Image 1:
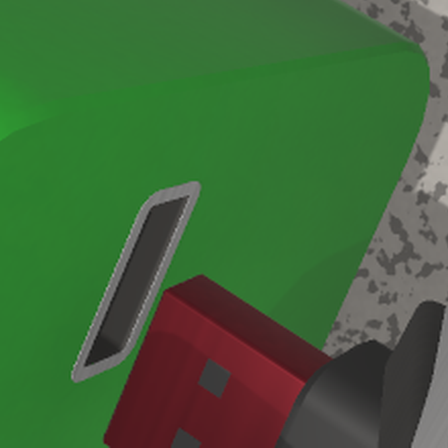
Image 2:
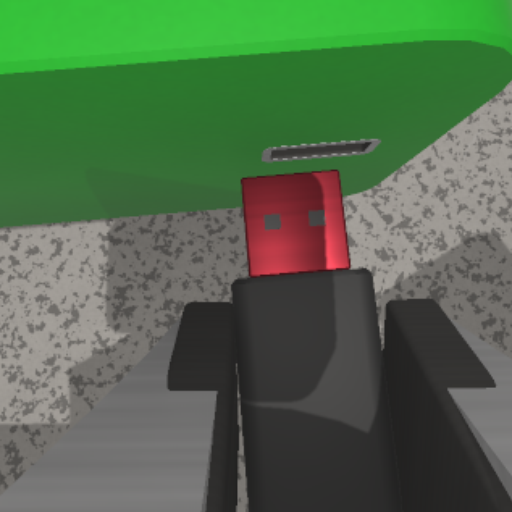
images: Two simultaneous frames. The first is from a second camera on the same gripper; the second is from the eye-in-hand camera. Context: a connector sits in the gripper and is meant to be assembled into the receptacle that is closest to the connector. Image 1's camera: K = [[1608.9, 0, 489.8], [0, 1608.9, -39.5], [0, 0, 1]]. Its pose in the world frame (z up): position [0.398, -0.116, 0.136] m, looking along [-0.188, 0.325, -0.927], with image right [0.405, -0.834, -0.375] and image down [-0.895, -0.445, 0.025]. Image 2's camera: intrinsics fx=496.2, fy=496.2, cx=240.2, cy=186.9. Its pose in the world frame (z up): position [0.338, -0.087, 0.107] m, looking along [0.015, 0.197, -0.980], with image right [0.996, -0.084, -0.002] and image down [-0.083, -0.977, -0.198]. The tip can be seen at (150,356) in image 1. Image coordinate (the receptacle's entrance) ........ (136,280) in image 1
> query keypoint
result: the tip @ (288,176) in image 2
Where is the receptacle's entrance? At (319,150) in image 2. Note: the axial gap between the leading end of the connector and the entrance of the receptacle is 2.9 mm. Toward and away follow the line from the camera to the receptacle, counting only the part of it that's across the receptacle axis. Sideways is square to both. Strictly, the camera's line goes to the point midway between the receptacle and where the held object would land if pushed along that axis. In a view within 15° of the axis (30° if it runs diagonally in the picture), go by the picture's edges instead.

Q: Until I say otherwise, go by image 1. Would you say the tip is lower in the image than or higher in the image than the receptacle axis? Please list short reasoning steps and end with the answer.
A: Tip at (150,356), receptacle at (136,280)
Gap along the axis ≈ 2.9 mm
Pushed straight in, it lands at (117,333)
Its miss has a component of 54.5 px down in the image
Scale that way ≈ 15.76 px/mm
Offset = 54.5 / 15.76 = 3.5 mm
Final answer: Lower
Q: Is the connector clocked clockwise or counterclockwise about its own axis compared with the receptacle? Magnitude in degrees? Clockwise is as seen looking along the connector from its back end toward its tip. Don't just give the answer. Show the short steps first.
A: Across its tip, its midline runs from (119,431) to (182,278)
Matched to the receptacle, that would run from (117,432) to (184,278)
So it's rolled about 2° counterclockwise
Final answer: 2° counterclockwise
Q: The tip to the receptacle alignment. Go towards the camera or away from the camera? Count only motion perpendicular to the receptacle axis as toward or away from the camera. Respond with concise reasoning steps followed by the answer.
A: Image 1: tip at (150,356), receptacle at (136,280)
Image 2: tip at (288,176), receptacle at (319,150)
Let g be the gap along the axis, d the offset away from image 1's camera, and s the offset downward in image 1
s ≈ 3.5 mm
In image 1 it looks 3.6 mm out along the axis: 0.92 g + 0.4 d - 0.01 s = 3.6
In image 2 it looks -4.2 mm across the axis (right is positive): -0.64 d - 0.77 s = -4.2
Solving: g = 2.9 mm, d = 2.4 mm
Final answer: Towards
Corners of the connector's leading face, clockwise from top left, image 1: (163,287), (201,270), (138,420), (99,442)
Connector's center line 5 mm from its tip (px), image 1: (209,396)
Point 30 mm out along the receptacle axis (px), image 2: (349,404)
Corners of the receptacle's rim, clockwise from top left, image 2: (271,149), (372,141), (363,152), (269,159)
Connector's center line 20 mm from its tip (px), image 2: (305,342)
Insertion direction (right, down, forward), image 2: [-0.08, -0.98, 0.20]
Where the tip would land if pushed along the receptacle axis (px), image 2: (286,154)
